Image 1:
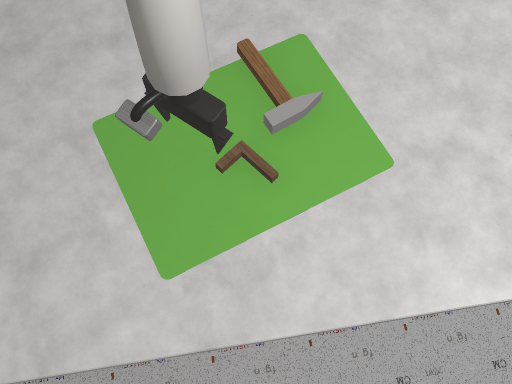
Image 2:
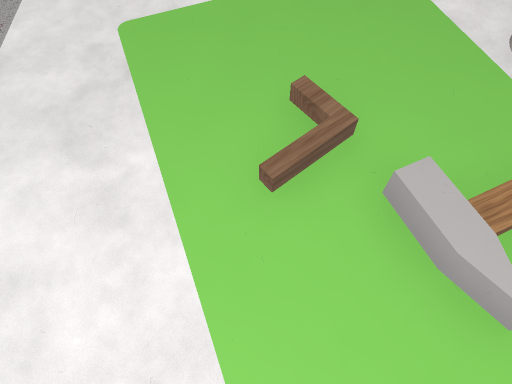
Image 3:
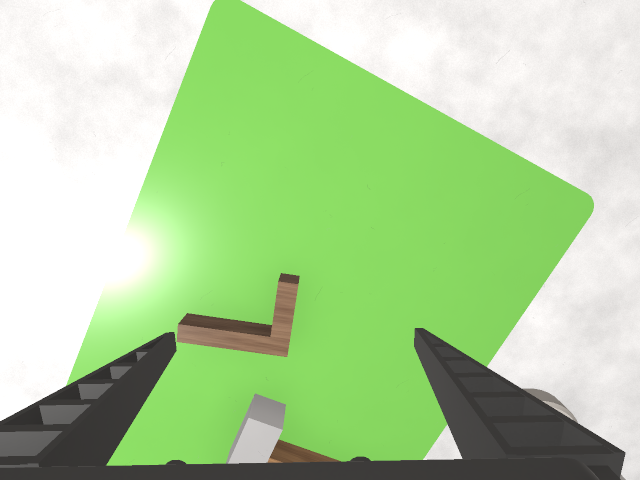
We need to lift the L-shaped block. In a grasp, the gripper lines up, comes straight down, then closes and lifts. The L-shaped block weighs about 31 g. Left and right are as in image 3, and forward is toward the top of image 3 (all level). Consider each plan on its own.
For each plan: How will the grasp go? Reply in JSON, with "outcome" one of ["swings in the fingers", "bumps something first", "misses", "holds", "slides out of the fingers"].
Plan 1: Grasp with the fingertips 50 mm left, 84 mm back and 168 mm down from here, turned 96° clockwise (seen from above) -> {"outcome": "bumps something first"}
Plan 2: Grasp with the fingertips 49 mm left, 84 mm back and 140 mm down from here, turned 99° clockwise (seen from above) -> {"outcome": "misses"}
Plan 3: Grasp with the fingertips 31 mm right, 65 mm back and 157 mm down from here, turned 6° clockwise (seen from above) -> {"outcome": "bumps something first"}
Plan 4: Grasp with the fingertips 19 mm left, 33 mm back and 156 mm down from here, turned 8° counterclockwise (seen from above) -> {"outcome": "holds"}
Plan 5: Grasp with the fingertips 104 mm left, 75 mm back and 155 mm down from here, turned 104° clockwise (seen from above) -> {"outcome": "holds"}
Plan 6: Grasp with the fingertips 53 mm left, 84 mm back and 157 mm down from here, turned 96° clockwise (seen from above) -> {"outcome": "holds"}
